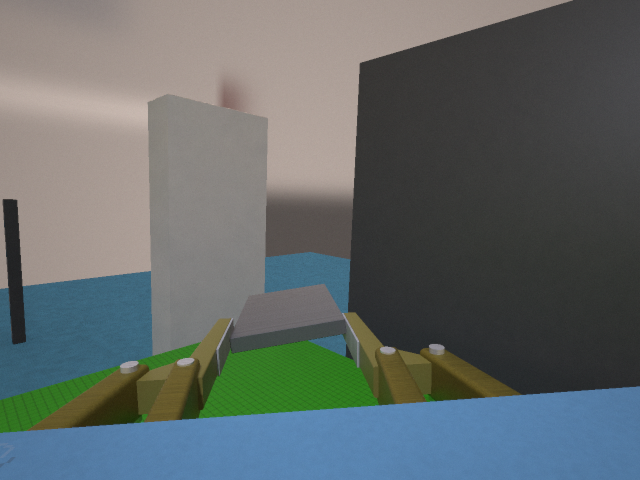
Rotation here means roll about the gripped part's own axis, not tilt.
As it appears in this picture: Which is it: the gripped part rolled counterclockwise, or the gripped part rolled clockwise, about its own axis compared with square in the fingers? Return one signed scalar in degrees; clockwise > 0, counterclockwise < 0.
-7.0
